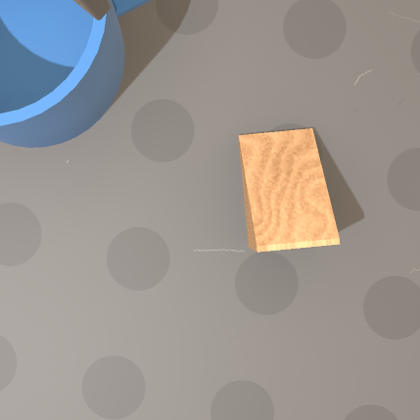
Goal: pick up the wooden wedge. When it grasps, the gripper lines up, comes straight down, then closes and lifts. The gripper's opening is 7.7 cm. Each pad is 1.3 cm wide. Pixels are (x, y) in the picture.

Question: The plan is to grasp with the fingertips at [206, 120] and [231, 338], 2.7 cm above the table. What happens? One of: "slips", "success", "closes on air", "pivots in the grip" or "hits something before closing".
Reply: closes on air
